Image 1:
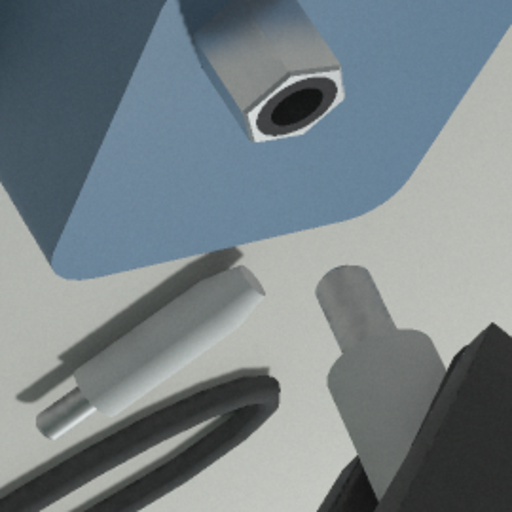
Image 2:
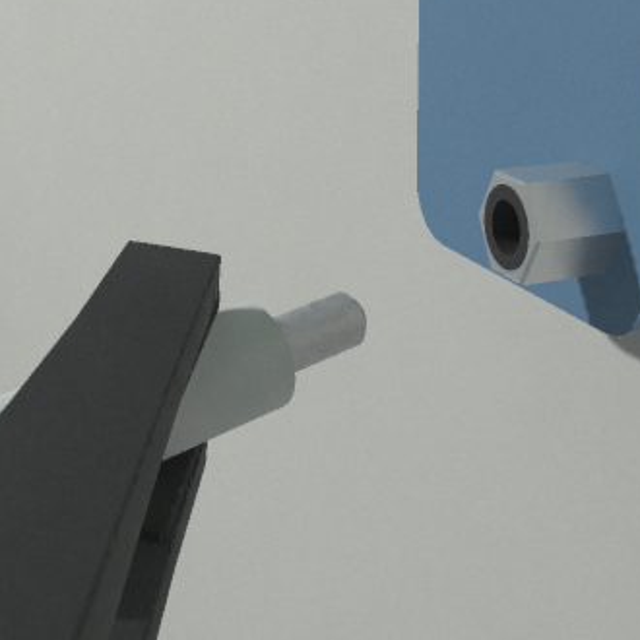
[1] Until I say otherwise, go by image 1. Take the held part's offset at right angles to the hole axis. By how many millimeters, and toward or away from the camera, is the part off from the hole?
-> 9.4 mm toward the camera.
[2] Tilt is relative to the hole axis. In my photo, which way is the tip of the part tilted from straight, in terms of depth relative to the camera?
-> Away from the camera
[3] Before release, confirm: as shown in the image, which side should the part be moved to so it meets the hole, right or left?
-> Right
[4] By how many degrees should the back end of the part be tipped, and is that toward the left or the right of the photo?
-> 5.9°, toward the right.
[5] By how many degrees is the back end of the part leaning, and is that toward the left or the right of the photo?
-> 5.9°, toward the left.
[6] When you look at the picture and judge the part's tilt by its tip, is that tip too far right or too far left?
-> The tip is too far right.
